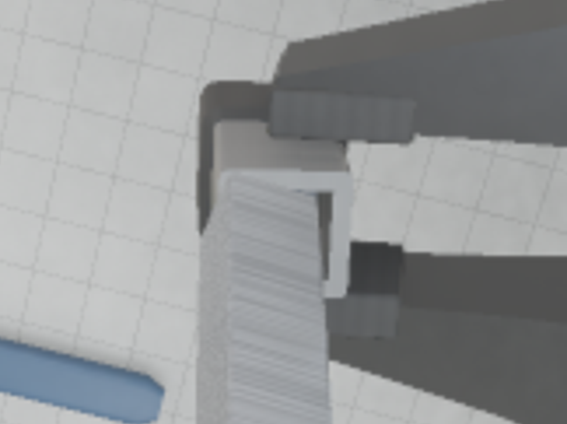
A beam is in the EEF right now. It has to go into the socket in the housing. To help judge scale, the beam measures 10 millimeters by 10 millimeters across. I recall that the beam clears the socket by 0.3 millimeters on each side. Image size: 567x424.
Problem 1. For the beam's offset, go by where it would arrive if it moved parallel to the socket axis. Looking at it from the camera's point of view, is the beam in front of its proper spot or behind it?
front
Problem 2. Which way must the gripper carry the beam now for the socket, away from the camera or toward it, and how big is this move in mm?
Away from the camera, 5.8 mm.
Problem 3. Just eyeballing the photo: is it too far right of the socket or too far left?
It's too far left.
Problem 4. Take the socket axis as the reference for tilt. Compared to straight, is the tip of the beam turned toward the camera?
Yes
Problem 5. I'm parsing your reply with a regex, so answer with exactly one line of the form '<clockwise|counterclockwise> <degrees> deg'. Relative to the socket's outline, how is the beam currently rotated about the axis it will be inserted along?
clockwise 17.7 deg
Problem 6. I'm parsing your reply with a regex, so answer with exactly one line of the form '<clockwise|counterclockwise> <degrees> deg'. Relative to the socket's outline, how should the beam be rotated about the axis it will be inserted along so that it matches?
counterclockwise 17.7 deg
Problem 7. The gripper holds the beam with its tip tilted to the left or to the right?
The tip is tilted to the right.
